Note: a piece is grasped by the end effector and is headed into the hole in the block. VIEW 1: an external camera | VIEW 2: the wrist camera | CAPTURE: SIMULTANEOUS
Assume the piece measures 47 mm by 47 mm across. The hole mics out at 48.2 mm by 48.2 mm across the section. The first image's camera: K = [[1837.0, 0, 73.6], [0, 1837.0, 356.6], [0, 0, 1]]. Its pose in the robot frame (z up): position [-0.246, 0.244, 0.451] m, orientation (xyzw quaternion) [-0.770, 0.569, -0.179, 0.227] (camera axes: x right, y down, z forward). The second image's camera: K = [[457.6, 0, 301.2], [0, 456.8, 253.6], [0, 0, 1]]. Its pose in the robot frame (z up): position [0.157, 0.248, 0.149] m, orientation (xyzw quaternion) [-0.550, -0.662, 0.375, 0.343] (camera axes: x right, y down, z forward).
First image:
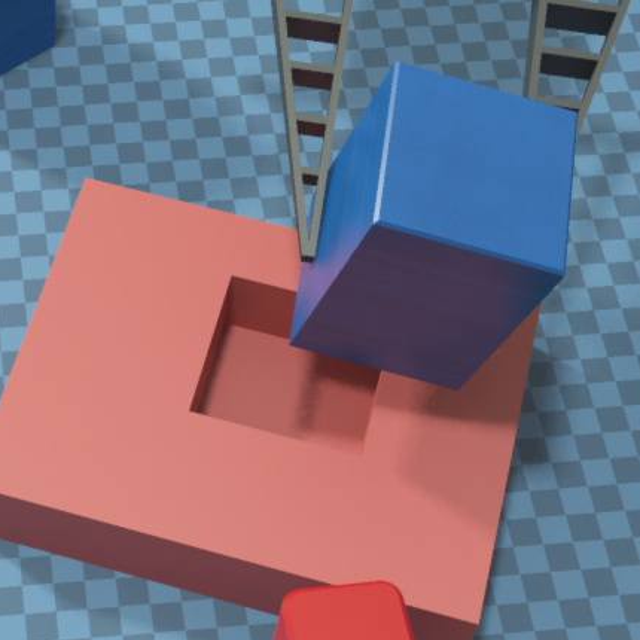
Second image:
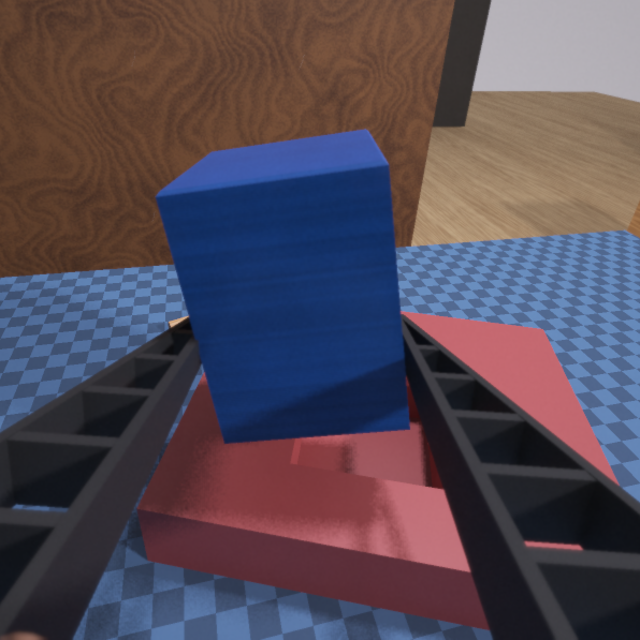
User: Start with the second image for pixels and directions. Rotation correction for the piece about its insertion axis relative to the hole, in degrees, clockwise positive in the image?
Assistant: +6
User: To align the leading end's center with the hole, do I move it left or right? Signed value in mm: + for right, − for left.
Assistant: +18.3
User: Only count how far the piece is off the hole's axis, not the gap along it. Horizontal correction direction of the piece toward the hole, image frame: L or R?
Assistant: R
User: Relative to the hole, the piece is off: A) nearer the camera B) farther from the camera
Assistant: A
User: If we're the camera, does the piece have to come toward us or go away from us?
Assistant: away from us
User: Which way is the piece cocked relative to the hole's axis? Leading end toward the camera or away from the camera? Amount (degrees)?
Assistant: 5 degrees toward
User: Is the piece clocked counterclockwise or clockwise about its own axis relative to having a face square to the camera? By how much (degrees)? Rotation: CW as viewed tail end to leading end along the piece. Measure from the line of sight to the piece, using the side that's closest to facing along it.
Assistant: 7 degrees clockwise
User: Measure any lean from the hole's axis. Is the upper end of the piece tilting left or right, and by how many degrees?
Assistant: Left, 12 degrees
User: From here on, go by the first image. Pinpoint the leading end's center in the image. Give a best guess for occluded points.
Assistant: [382, 293]
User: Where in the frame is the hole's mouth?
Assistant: [294, 362]
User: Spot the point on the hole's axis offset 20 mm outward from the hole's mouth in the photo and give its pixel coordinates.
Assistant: [303, 322]
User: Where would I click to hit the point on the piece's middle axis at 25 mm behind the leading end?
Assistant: [415, 249]
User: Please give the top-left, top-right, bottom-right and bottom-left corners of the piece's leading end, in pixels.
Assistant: [313, 201], [469, 244], [454, 388], [291, 344]
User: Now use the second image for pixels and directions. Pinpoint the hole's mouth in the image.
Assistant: [371, 414]
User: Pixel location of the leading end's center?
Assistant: [317, 380]
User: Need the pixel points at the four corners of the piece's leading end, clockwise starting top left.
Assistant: [254, 344], [385, 331], [406, 430], [229, 443]
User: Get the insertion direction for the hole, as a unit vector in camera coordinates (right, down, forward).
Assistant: [-0.04, 0.87, 0.48]
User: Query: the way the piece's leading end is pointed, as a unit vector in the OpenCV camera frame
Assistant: [0.15, 0.92, 0.37]
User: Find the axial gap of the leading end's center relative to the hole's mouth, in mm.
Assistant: 24.3
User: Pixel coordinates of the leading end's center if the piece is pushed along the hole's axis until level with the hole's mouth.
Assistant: [313, 435]
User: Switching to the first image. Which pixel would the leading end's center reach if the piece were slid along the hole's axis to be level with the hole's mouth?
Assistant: [369, 343]
